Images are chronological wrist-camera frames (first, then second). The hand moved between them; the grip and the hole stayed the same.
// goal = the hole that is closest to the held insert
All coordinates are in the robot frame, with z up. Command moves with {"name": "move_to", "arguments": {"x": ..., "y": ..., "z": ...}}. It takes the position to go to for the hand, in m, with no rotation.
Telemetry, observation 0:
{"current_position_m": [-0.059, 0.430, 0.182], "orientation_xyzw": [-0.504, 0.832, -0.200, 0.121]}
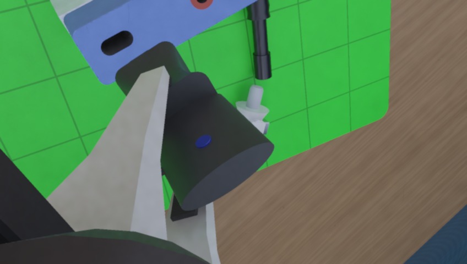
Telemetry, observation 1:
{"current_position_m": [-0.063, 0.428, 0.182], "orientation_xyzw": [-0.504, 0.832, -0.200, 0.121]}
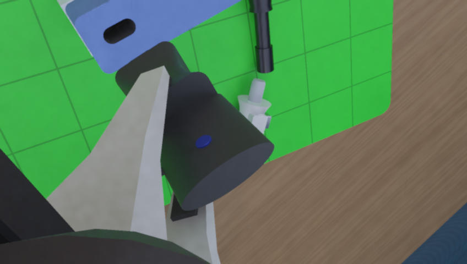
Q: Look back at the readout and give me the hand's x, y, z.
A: [-0.063, 0.428, 0.182]
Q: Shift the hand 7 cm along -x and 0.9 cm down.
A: {"name": "move_to", "arguments": {"x": -0.133, "y": 0.428, "z": 0.173}}
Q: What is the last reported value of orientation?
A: [-0.504, 0.832, -0.200, 0.121]
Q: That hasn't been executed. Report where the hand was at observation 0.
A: [-0.059, 0.430, 0.182]
